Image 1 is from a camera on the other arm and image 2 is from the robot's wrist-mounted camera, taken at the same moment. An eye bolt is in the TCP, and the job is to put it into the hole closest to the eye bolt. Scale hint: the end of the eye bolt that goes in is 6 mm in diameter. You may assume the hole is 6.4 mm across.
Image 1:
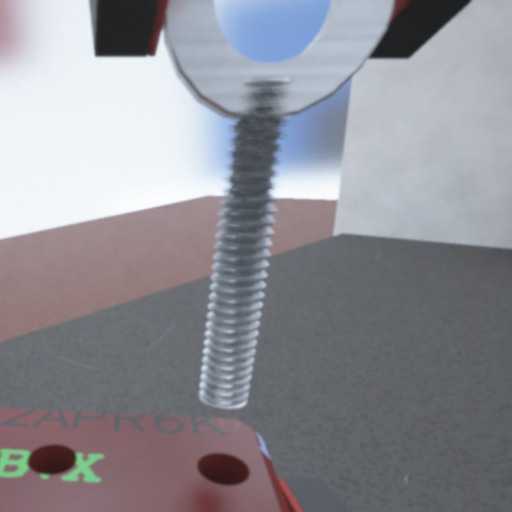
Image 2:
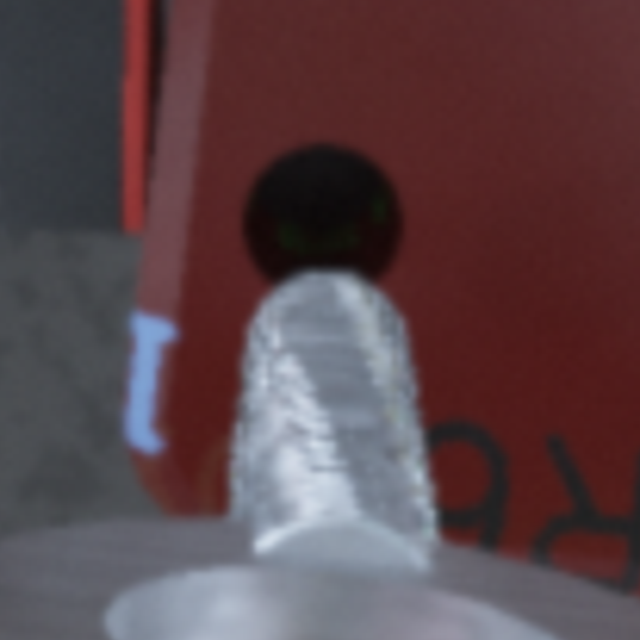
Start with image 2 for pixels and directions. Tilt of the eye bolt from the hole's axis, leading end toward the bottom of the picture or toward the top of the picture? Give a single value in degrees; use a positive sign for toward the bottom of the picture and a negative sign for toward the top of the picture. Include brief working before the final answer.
Leading end at [326, 348]
30 mm back along its center line: [332, 591]
If it were straight, that would be at [341, 540]
The difference has a component of 51.6 px toward the bottom of the picture
At about 38.82 px/mm, that's 51.6 / 38.82 = 1.3 mm
Its tail end leans asin(1.3 / 30) = 2° that way, so its leading end points toward the top of the picture
Answer: -2
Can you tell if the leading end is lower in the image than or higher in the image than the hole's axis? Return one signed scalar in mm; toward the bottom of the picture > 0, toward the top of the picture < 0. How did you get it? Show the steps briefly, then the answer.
Leading end at [326, 348], hole at [322, 224]
Gap along the axis ≈ 7.8 mm
Pushed straight in, it lands at [324, 316]
Its miss has a component of 91.8 px toward the bottom of the picture
Scale that way ≈ 25.22 px/mm
Offset = 91.8 / 25.22 = 3.6 mm
Answer: 3.6
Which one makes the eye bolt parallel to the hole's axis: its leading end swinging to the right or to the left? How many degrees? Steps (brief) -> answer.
Leading end at [326, 348]
30 mm back along its center line: [332, 591]
If it were straight, that would be at [341, 540]
The difference has a component of 8.8 px to the left
At about 38.53 px/mm, that's 8.8 / 38.53 = 0.2 mm
Its tail end leans asin(0.2 / 30) = 0° that way
Answer: 0°
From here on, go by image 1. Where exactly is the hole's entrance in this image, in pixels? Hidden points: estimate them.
[223, 468]
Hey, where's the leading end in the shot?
[222, 399]
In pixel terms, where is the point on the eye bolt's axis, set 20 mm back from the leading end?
[244, 231]
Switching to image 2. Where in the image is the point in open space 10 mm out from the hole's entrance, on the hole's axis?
[325, 257]
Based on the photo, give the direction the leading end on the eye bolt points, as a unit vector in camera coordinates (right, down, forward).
[0.02, -0.01, 1.00]
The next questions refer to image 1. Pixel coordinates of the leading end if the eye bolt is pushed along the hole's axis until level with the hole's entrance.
[215, 450]
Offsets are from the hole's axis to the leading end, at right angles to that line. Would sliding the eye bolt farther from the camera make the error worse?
Yes
